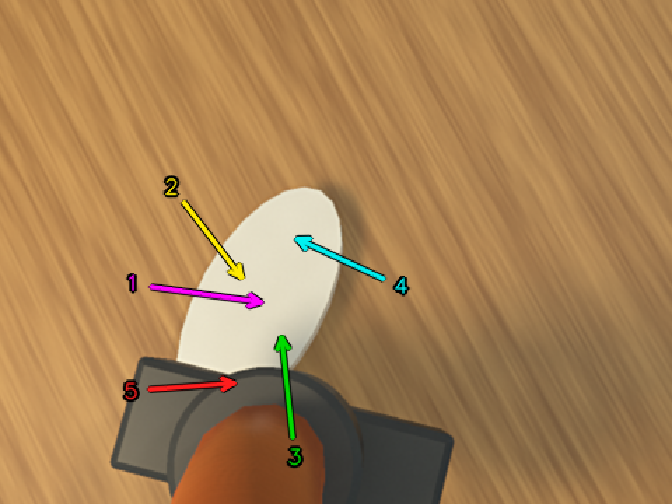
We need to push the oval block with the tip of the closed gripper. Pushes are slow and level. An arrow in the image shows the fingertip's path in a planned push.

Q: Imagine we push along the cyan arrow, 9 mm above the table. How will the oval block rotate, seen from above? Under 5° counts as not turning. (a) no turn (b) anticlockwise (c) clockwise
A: b
